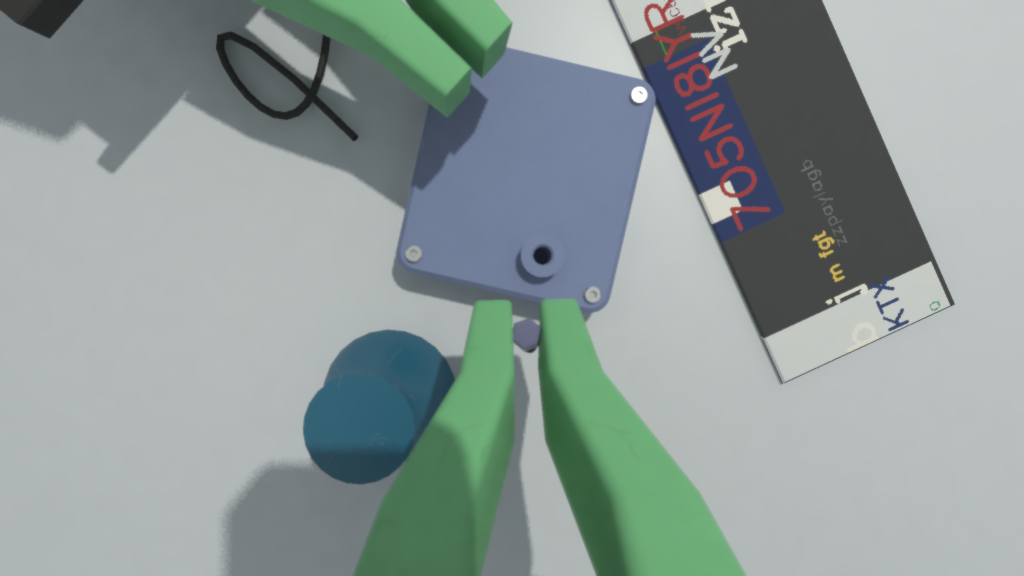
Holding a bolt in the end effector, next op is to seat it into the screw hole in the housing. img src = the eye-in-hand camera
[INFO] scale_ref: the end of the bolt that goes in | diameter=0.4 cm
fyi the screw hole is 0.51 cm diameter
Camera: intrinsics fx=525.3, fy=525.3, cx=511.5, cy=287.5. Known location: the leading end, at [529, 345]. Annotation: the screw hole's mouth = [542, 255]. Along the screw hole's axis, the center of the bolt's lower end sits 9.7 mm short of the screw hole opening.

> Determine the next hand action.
Swing the bolt's rear end 4° right and 15° down in the image, pivoting on its leading end. Move the bolt 4.0 mm right and 23.4 mm up in the image. Then push it straight in.

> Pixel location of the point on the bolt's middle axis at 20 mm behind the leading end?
[526, 334]

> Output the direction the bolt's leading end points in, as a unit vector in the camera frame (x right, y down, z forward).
[0.06, 0.23, 0.97]

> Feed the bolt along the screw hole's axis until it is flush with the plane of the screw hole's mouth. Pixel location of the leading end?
[527, 341]
